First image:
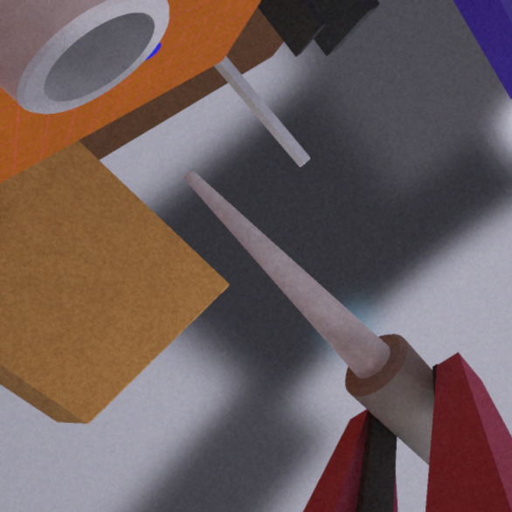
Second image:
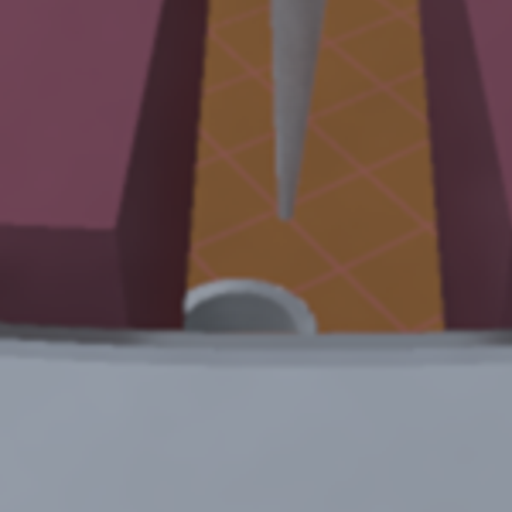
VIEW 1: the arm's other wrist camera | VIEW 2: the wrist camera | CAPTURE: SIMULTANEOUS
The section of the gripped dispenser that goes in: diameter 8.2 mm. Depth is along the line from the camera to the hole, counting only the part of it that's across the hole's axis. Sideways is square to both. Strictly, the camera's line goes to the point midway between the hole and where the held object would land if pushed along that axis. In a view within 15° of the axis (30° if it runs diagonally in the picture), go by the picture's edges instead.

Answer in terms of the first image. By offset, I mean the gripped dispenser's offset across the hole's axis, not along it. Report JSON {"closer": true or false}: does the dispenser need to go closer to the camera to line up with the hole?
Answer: {"closer": true}
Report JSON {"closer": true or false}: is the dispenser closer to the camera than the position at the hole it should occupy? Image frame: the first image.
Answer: {"closer": false}
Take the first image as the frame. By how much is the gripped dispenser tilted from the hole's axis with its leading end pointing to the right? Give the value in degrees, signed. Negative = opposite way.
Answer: -0.4
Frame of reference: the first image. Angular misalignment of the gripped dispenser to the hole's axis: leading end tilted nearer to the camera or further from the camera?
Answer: Nearer
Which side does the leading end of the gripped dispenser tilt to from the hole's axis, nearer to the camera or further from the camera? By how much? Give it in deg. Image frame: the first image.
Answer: Nearer, 8.6°
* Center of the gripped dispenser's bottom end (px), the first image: x=187, y=173
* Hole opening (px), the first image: x=102, y=58
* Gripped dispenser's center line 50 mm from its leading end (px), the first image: x=391, y=379
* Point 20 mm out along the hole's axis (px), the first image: x=238, y=201
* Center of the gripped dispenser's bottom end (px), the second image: x=285, y=216
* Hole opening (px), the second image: x=237, y=332
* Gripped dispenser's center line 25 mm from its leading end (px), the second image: x=296, y=32
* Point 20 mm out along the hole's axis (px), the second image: x=231, y=214
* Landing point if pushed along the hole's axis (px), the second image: x=286, y=291
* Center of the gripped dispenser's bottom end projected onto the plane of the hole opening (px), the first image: x=107, y=91
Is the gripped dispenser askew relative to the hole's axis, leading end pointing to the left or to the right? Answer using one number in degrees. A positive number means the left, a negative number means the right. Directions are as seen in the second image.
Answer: 3.7
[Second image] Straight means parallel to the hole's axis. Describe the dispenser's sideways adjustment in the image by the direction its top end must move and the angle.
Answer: Left, 3.7°
